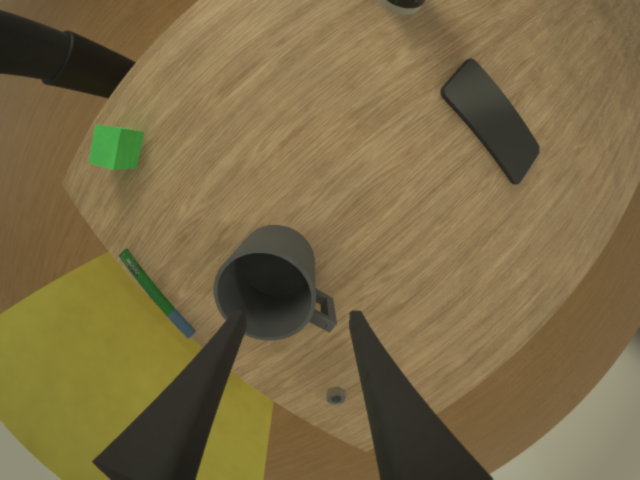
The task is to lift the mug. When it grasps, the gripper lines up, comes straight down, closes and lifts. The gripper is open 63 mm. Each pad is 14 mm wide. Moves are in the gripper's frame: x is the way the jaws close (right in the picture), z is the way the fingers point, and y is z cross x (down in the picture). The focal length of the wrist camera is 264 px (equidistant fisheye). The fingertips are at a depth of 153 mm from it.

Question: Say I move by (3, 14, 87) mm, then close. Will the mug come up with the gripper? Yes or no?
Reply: Yes

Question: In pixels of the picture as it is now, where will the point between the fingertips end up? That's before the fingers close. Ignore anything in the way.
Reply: (306, 281)
